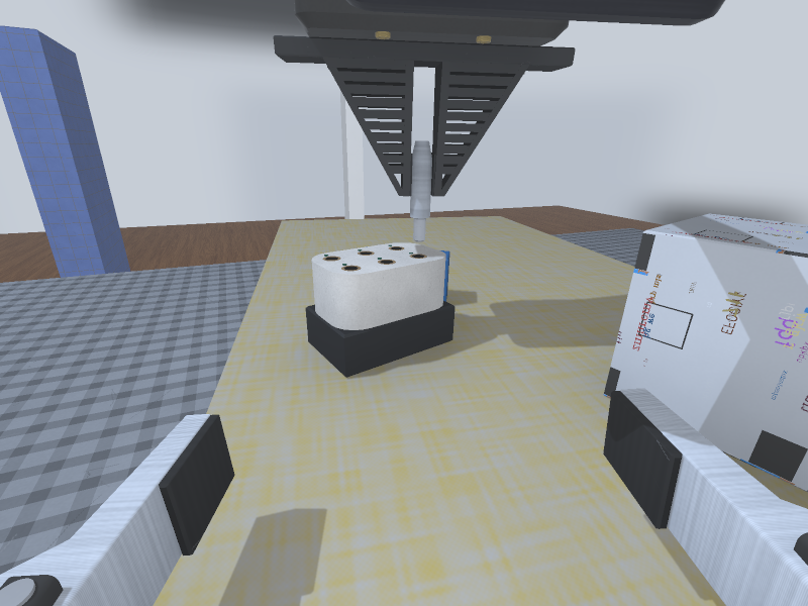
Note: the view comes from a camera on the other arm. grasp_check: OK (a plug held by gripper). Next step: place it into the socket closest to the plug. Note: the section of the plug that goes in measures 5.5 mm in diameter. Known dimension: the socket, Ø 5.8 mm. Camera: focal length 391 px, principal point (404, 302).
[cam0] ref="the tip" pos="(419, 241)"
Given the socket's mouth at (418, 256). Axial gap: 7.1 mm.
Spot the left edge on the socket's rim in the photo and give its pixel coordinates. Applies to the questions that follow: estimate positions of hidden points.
(412, 256)

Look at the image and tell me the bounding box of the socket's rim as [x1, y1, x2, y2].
[412, 254, 424, 257]

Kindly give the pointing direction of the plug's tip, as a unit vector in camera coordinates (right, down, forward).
[-0.02, 0.93, 0.37]

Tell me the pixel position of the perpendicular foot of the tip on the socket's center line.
(418, 241)

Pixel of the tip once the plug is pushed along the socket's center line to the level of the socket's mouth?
(418, 256)
